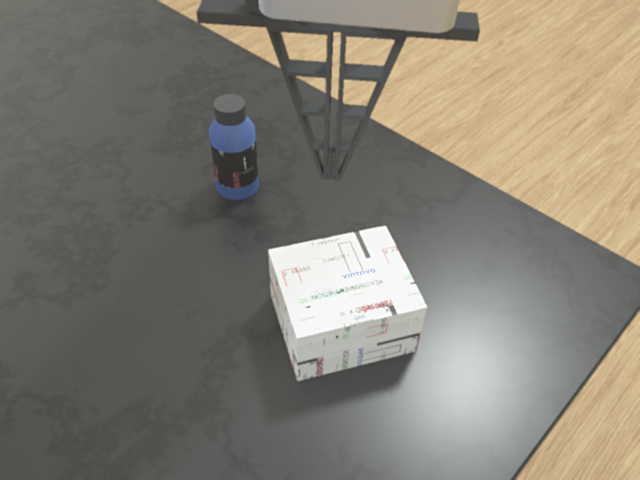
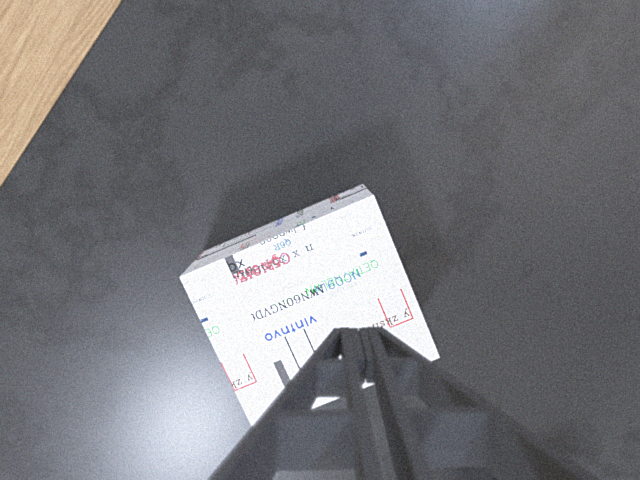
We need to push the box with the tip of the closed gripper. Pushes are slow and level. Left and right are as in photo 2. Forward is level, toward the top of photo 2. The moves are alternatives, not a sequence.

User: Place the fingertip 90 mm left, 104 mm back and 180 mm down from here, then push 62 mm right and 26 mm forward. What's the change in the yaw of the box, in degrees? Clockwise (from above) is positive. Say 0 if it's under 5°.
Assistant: -19

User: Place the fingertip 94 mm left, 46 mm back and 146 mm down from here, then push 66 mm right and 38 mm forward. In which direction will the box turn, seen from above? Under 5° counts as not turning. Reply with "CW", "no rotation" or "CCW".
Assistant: CW

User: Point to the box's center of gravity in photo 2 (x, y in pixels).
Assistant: [311, 300]

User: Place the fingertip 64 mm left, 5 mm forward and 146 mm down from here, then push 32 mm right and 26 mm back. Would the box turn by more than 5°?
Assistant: No.
